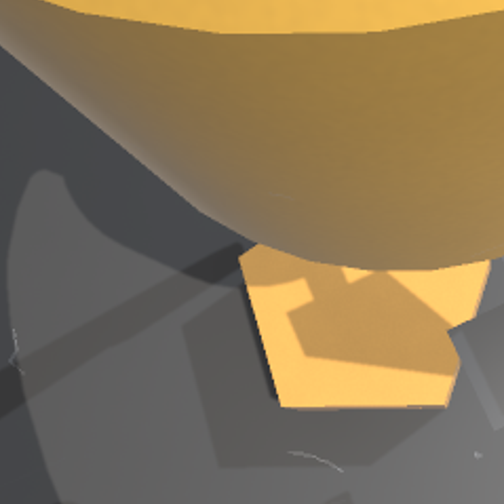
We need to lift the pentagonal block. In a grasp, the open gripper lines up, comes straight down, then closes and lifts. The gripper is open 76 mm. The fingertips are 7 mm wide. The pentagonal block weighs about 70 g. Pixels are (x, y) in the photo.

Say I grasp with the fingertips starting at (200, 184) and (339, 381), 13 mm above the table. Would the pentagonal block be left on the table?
Yes.
